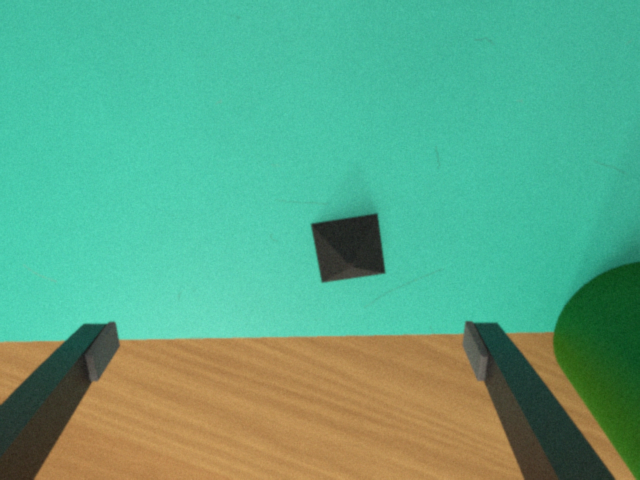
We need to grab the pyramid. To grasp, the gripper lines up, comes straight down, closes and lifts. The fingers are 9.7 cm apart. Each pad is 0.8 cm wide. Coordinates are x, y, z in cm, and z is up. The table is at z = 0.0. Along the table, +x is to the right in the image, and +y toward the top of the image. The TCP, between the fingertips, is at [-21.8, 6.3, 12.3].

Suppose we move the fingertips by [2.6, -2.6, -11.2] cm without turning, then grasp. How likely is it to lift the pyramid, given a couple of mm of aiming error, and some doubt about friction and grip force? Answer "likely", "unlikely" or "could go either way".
unlikely

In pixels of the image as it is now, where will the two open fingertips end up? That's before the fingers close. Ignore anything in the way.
[259, 253] and [454, 253]

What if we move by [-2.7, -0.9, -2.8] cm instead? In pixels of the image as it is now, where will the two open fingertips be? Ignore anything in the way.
[73, 309] and [360, 308]

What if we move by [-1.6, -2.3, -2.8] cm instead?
[110, 345] and [388, 345]

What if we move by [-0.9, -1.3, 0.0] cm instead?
[94, 370] and [428, 370]
